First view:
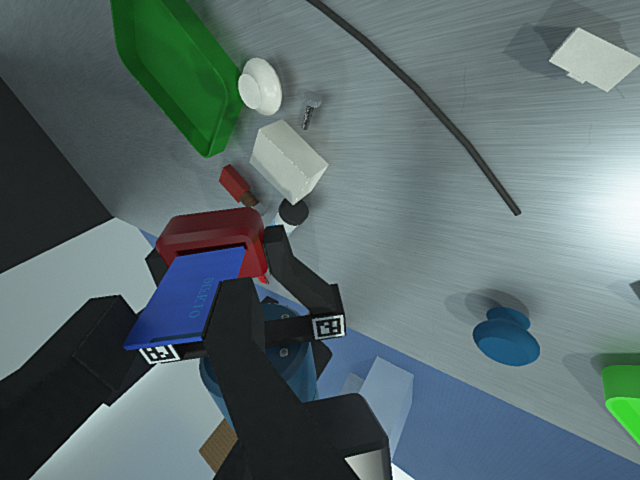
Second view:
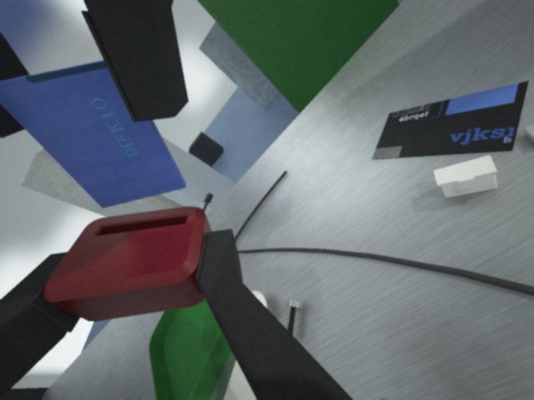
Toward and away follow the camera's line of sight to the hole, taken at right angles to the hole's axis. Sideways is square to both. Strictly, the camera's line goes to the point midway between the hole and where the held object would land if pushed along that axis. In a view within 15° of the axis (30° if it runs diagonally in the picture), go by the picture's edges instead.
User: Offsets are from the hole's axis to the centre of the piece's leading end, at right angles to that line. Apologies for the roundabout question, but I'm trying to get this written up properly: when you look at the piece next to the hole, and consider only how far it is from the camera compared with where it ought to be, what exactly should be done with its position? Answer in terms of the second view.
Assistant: Move it closer to the camera
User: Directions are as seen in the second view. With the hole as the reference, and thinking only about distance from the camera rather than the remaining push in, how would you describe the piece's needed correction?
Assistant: Closer to the camera
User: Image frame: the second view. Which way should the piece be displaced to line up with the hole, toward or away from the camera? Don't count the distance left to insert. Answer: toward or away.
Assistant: toward
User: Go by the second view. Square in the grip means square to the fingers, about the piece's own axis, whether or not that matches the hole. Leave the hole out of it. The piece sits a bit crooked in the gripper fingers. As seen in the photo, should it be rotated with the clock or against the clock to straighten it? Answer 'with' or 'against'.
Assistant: with
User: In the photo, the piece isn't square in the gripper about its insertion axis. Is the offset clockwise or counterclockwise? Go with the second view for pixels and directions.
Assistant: Counterclockwise
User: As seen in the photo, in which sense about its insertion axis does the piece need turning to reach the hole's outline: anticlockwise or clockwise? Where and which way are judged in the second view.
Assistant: clockwise
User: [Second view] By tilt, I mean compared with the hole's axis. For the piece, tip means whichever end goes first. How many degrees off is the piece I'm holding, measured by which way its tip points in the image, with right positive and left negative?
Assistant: 3°
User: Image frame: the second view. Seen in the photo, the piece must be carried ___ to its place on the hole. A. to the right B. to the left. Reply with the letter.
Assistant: B
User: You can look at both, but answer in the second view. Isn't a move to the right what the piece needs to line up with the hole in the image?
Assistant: No
